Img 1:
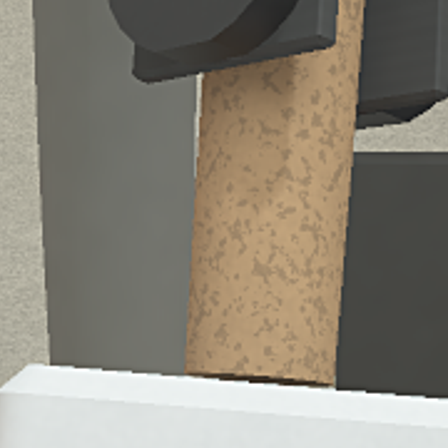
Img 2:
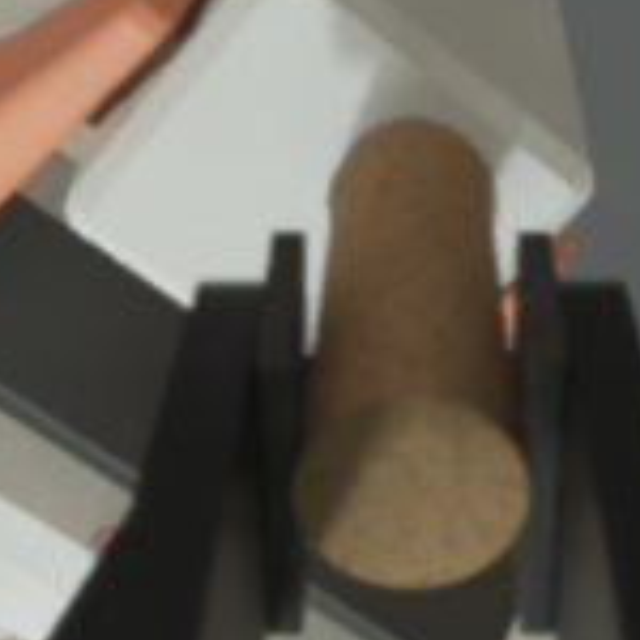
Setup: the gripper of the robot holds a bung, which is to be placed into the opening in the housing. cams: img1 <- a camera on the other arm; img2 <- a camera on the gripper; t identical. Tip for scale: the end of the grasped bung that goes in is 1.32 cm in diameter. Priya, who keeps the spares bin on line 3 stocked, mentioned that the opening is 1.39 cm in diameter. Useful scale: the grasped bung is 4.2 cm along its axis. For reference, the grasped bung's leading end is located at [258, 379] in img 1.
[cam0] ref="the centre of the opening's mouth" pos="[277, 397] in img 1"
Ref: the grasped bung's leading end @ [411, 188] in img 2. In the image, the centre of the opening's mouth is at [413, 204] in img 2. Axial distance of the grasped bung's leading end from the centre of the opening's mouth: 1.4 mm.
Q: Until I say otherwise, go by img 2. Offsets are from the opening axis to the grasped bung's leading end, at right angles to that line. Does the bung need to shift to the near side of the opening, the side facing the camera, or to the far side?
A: far
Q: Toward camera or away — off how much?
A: 2.1 mm toward the camera.
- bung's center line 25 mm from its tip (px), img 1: [279, 84]
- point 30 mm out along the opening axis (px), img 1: [301, 41]
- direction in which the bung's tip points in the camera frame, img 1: [-0.08, 0.97, -0.22]
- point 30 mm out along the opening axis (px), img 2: [413, 403]
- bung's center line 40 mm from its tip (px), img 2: [410, 477]
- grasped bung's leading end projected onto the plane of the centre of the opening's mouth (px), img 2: [411, 181]
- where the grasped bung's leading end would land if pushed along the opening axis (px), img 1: [257, 397]
